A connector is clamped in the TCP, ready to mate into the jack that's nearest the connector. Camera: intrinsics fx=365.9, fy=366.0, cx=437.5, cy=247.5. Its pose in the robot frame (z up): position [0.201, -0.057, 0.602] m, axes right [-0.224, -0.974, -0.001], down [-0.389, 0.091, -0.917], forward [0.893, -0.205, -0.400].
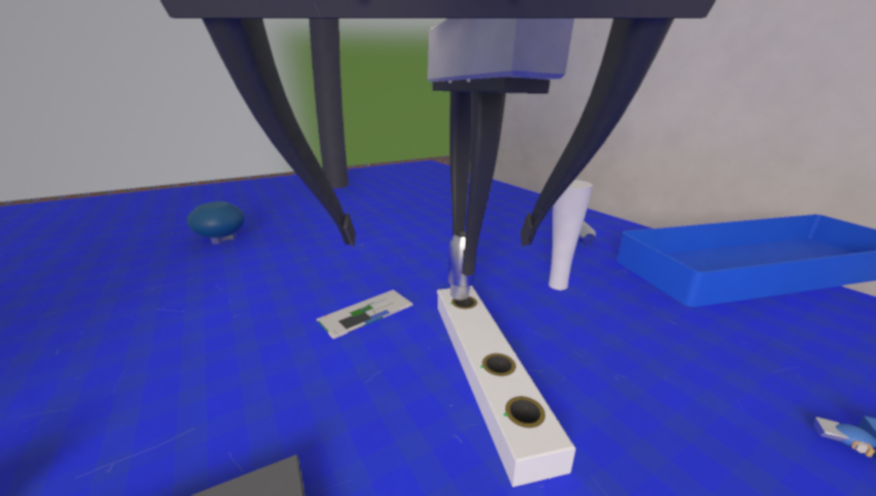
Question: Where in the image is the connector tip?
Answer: (459, 296)

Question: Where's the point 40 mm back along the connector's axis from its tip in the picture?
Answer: (463, 247)

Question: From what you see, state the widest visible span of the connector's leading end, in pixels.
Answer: 13 px

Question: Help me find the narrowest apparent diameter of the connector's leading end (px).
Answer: 7 px

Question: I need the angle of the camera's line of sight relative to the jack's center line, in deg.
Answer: 58°

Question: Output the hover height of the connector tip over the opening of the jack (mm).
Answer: 0.3 mm

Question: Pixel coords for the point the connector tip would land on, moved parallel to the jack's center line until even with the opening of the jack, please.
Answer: (459, 297)

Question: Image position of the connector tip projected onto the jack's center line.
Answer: (464, 301)

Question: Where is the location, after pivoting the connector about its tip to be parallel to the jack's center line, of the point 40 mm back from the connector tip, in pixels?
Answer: (460, 247)

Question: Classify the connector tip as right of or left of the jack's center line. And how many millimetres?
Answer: left, 3.8 mm

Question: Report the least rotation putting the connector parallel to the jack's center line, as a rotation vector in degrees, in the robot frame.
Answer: [-3, 0, 0]

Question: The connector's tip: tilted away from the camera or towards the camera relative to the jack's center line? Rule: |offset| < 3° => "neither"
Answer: neither

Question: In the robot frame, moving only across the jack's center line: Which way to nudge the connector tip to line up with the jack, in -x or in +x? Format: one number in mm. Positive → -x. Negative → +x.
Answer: +7.1

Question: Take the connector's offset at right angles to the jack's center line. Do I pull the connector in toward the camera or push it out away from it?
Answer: Pull it in toward the camera, 6.2 mm.

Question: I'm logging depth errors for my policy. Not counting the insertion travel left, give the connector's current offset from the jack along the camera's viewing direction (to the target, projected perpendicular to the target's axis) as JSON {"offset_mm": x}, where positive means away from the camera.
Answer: {"offset_mm": 6.2}

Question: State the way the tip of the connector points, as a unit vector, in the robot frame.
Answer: [0.00, 0.05, -1.00]

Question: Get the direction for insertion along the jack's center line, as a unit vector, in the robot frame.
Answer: [0.00, 0.00, -1.00]

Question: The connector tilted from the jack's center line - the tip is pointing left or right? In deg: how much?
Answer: left, 3°

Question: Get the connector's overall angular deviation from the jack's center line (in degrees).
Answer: 3°
